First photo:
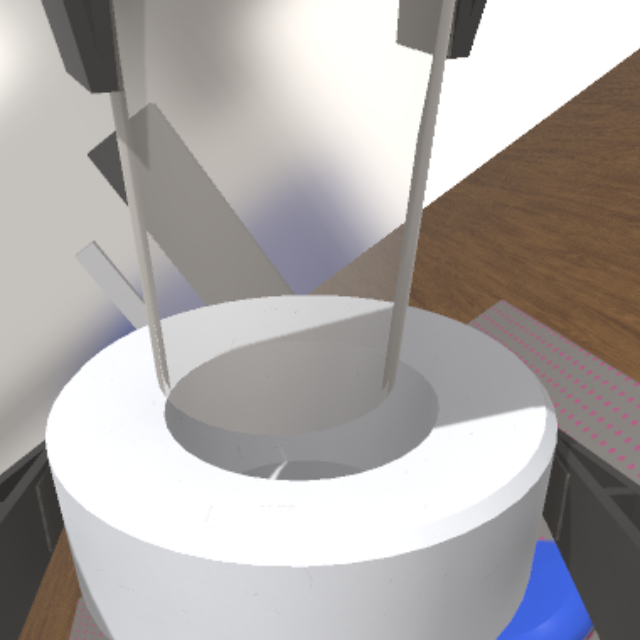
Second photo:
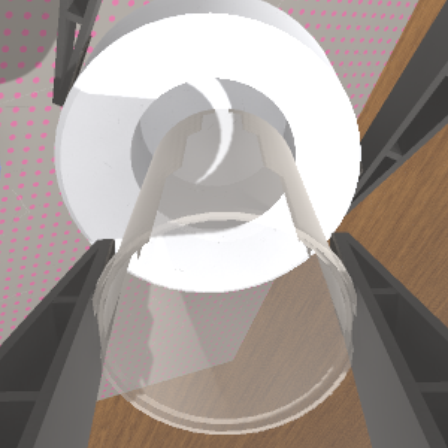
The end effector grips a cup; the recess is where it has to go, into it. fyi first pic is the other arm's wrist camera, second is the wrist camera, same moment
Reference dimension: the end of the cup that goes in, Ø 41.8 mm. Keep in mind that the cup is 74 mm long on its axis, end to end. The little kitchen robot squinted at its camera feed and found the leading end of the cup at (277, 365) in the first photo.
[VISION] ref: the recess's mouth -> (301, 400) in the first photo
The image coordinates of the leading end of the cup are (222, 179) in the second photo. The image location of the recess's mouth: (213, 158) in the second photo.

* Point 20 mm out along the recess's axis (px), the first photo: (298, 293)
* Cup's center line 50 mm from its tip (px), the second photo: (223, 268)
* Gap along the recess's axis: 5.6 mm
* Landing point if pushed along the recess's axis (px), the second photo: (222, 170)
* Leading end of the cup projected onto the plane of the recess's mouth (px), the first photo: (278, 393)
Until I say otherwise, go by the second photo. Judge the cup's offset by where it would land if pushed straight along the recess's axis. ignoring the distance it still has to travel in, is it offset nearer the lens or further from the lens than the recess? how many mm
further from the lens, 3.9 mm
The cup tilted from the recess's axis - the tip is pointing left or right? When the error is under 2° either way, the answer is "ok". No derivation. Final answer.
ok
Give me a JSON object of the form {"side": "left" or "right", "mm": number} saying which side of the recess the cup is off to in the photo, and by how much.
{"side": "right", "mm": 2.7}
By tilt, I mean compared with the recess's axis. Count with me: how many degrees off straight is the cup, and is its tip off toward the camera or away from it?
3 degrees, away from the camera.
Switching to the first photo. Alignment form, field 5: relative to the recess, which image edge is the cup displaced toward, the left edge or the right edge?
Left edge
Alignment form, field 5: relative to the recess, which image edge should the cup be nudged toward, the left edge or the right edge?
Right edge
